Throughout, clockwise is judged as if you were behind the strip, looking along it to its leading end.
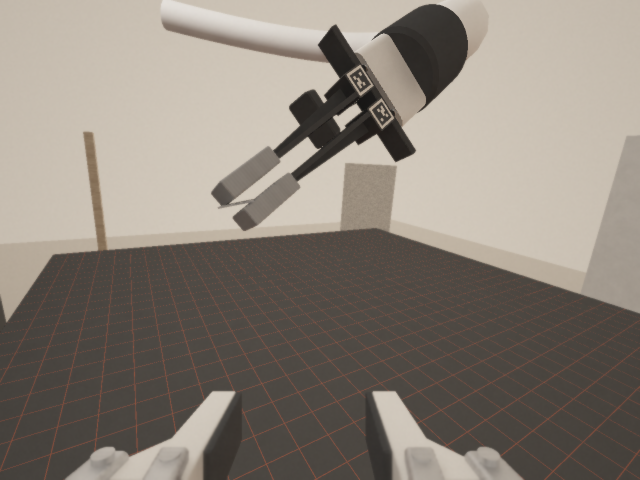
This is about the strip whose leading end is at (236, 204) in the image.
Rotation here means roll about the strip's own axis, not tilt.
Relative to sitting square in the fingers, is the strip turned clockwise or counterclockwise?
Counterclockwise

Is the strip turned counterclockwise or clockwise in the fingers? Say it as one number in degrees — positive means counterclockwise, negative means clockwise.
27.3

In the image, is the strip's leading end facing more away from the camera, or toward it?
Toward
